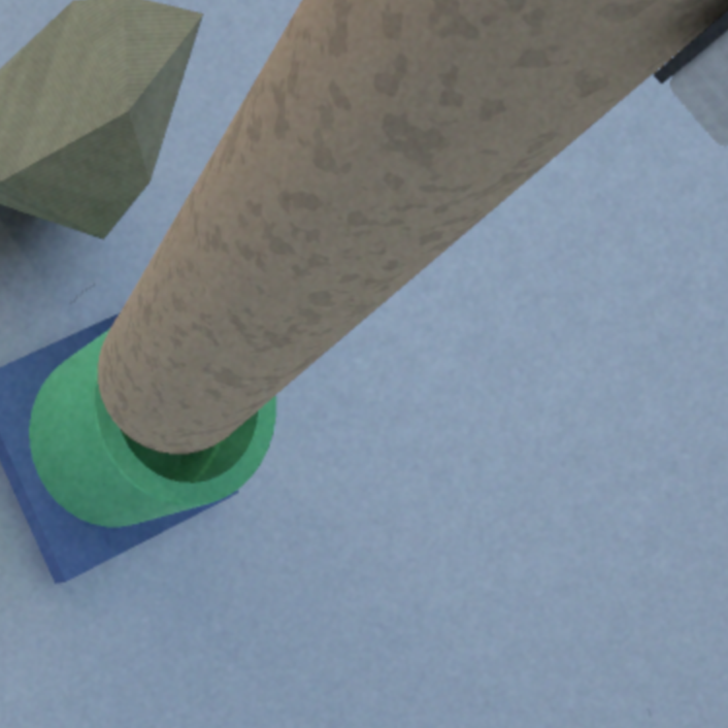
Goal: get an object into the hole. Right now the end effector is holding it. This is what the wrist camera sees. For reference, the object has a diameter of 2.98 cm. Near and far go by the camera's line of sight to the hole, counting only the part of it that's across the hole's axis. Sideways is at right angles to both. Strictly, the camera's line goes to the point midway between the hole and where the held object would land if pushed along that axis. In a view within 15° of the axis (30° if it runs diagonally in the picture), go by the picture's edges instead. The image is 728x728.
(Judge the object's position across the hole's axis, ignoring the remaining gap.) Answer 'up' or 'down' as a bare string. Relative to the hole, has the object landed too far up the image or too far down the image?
up

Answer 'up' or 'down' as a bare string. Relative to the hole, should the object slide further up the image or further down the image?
down

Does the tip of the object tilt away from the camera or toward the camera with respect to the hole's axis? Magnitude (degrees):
Away, 9°

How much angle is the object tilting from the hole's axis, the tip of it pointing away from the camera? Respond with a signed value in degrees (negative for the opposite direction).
9

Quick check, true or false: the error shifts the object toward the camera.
True

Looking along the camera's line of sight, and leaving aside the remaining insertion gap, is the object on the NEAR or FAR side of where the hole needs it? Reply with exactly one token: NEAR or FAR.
NEAR
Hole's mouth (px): [187, 402]
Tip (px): [177, 374]
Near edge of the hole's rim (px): [122, 435]
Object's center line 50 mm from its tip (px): [286, 243]
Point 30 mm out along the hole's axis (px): [281, 357]
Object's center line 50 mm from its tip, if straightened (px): [360, 275]
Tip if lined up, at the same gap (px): [207, 392]
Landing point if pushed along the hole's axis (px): [158, 384]
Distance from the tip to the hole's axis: 7.1 mm
